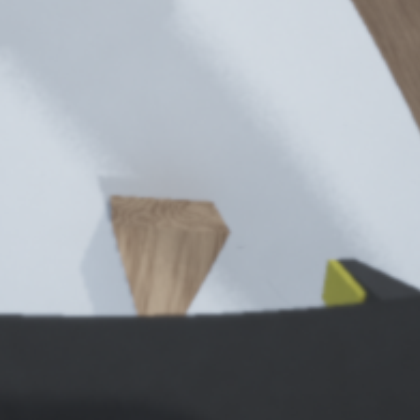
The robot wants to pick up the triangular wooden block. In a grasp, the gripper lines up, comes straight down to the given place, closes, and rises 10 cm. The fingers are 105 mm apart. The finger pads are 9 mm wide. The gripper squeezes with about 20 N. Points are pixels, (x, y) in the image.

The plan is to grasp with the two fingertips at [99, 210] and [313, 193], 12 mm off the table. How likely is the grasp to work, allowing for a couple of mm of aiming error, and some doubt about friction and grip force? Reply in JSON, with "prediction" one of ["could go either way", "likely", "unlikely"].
{"prediction": "could go either way"}
